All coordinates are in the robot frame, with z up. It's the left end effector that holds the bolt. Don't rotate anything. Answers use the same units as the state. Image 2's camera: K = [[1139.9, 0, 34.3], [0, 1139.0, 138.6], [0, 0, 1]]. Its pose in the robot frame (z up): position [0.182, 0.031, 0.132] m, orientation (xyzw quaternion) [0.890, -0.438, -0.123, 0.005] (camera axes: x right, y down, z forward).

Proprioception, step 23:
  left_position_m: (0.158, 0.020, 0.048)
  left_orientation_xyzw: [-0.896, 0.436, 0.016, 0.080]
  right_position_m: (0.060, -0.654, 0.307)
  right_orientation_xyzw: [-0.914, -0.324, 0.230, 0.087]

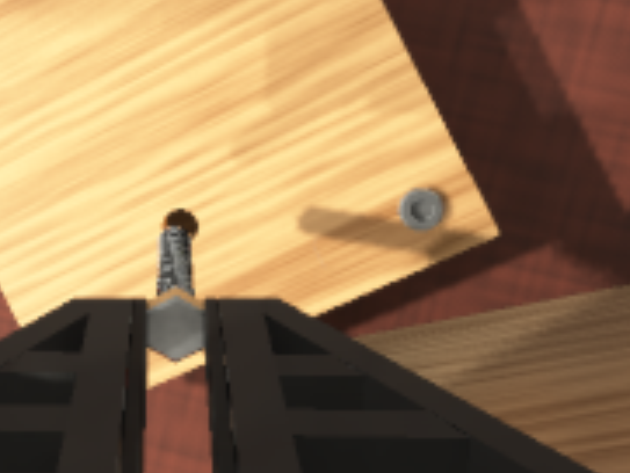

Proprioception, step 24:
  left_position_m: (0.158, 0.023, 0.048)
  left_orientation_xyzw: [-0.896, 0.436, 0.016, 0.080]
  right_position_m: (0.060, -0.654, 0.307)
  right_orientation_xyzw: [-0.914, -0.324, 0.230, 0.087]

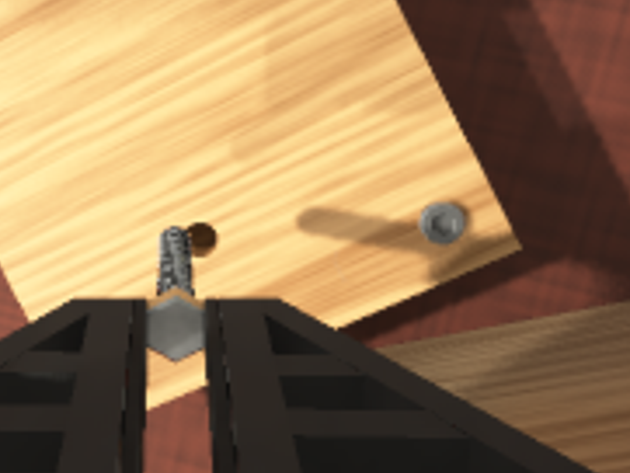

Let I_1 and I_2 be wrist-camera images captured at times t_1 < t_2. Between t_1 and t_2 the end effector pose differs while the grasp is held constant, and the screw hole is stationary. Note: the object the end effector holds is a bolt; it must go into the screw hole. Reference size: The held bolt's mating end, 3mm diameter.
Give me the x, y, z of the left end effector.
(0.158, 0.023, 0.048)
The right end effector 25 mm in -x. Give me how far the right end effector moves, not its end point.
(-0.025, 0.000, 0.000)
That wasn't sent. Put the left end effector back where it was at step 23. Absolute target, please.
(0.158, 0.020, 0.048)
